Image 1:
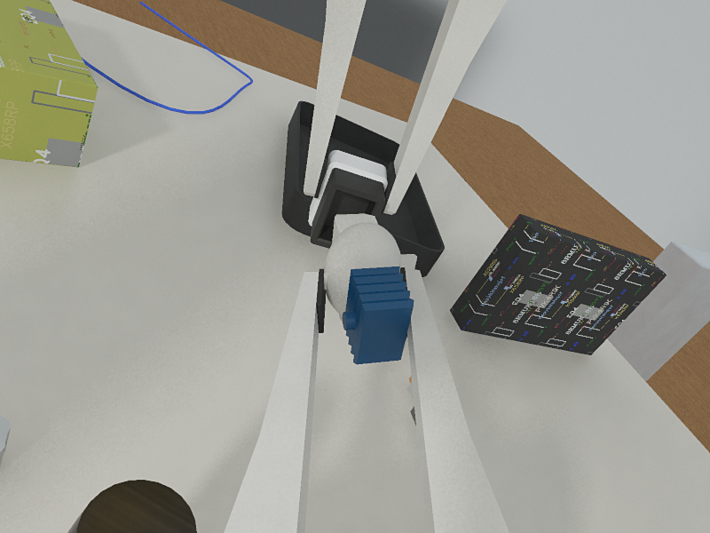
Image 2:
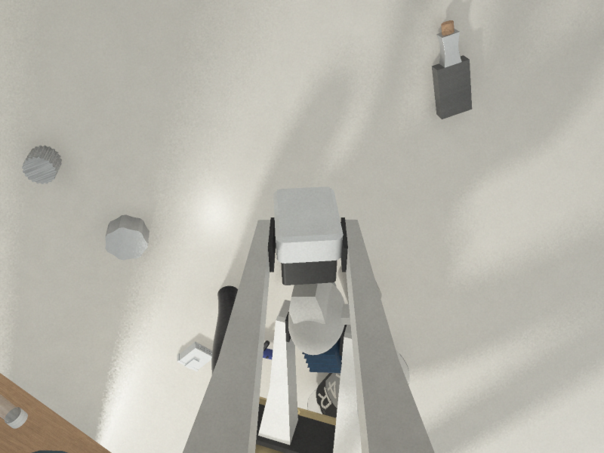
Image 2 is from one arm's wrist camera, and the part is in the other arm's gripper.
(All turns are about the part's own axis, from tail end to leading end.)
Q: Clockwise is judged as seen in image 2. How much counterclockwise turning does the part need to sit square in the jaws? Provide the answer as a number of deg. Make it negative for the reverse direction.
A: -7

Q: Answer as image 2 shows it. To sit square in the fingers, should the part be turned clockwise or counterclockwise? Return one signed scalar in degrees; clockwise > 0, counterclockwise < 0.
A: +7

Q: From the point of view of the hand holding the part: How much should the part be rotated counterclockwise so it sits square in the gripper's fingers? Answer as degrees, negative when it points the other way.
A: +7
